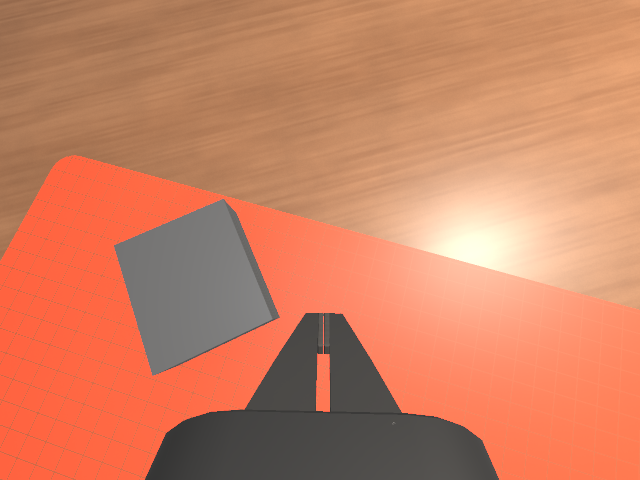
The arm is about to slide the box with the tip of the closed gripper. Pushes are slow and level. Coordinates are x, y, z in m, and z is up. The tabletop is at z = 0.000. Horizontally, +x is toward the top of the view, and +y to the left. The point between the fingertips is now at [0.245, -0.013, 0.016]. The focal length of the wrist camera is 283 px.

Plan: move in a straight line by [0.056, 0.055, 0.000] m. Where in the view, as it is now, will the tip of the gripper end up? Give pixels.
[220, 206]

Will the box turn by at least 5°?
Yes
